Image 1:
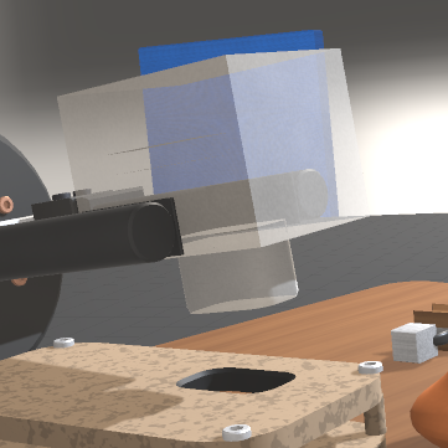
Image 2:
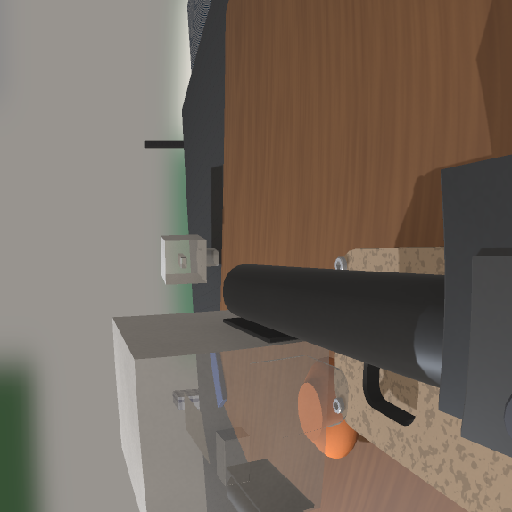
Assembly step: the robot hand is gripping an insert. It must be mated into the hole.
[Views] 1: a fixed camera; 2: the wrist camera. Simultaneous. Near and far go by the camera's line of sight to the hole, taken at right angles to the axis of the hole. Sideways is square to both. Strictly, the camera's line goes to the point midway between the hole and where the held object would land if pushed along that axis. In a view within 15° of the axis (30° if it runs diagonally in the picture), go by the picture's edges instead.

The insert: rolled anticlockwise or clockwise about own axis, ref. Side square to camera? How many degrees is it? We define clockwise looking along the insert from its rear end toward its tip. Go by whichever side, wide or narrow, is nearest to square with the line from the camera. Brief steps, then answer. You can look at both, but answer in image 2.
Across its tip, its midline runs from (321, 412) to (323, 362)
Square to the camera, that would run from (327, 414) to (318, 361)
So it's rolled about 22° clockwise
Final answer: 22 deg clockwise

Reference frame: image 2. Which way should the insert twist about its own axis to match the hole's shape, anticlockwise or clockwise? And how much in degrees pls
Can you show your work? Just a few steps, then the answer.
Across its tip, its midline runs from (321, 412) to (323, 362)
Matched to the hole, that would run from (321, 412) to (323, 362)
So it's rolled about 0°
Final answer: 0 deg

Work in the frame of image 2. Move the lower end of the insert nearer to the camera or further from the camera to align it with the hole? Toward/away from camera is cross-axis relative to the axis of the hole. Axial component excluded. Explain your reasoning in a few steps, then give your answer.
Image 2: tip at (322, 387), hole at (388, 386)
Image 1: tip at (243, 304), hole at (235, 380)
Let g be the gap along the axis, d the offset away from image 2's camera, and s the offset downward in image 2
s ≈ -3.1 mm
In image 2 it looks 18.0 mm out along the axis: 0.83 g + 0.55 d + 0.01 s = 18.0
In image 1 it looks 3.5 mm across the axis (right is positive): 0.95 d + 0.32 s = 3.5
Solving: g = 18.6 mm, d = 4.7 mm
Final answer: nearer

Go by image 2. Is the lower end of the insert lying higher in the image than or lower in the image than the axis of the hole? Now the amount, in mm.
3.1 mm higher

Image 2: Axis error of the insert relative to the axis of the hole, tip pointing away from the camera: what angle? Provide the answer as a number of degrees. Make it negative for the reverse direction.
6

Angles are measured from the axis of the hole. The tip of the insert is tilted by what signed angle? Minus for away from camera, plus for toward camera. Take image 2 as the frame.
-6°

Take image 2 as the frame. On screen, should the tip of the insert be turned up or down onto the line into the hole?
down

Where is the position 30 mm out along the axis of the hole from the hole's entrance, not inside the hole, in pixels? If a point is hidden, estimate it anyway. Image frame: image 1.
(222, 254)

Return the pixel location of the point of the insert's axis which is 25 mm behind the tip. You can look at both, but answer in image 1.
(223, 197)

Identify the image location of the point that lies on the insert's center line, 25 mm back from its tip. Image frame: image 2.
(239, 402)

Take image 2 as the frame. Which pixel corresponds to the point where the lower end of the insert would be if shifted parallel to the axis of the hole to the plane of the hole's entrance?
(377, 378)

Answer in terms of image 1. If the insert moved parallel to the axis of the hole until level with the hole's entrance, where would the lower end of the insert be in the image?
(251, 383)
